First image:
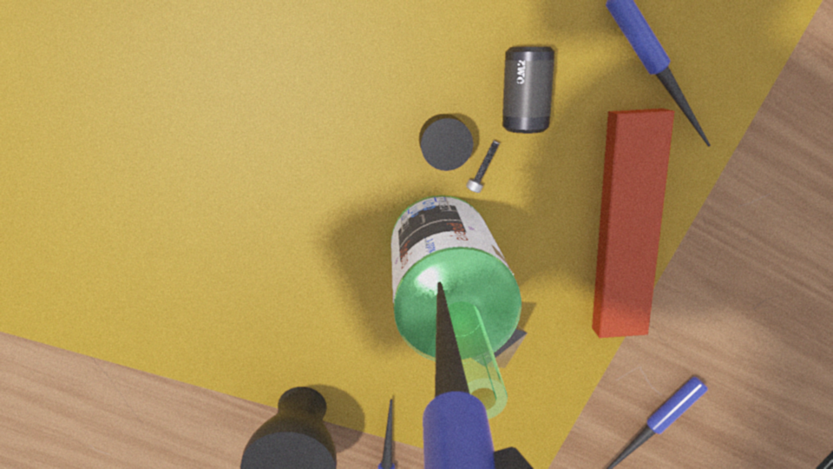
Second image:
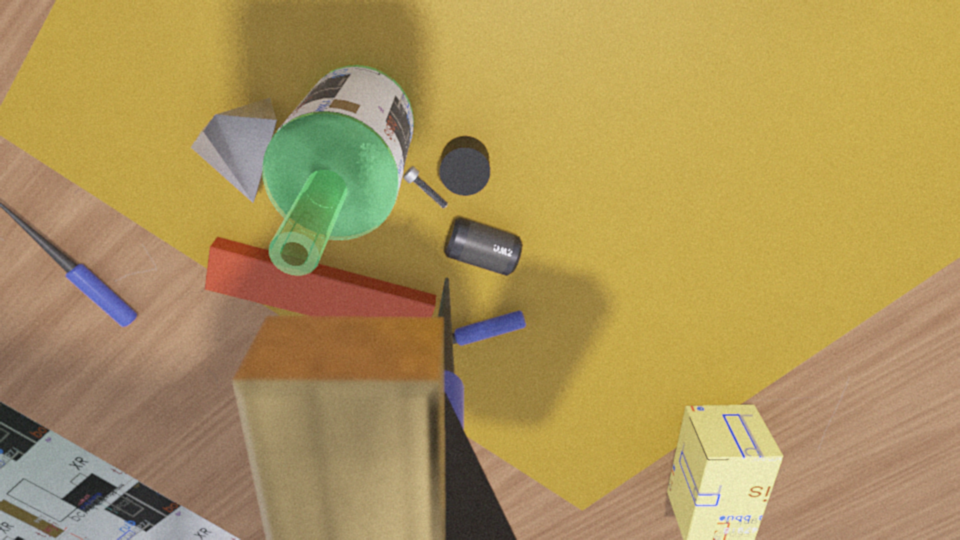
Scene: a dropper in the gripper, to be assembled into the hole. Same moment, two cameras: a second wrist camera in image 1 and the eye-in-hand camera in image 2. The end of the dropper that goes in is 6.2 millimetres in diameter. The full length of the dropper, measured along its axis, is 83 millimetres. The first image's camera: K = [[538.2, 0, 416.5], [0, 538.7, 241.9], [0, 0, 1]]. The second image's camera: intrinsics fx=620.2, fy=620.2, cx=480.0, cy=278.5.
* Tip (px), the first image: (439, 283)
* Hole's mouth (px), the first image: (482, 399)
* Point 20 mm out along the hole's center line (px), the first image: (496, 450)
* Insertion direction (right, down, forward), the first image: [-0.06, -0.35, 0.94]
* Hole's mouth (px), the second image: (294, 254)
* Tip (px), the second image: (446, 279)
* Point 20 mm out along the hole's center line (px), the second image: (275, 292)
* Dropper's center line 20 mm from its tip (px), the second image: (444, 319)
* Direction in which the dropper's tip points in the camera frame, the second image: [-0.02, -0.48, 0.88]
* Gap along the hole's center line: 11.2 mm
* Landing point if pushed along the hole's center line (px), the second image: (448, 258)
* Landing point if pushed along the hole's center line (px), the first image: (435, 264)

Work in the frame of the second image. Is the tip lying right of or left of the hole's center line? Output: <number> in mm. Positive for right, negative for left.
+41.4

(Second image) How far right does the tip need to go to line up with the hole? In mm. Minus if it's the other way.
-41.4

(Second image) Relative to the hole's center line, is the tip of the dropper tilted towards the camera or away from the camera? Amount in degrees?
Away, 3°

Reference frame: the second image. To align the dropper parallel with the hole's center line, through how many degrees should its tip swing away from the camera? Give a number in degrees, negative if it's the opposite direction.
-3
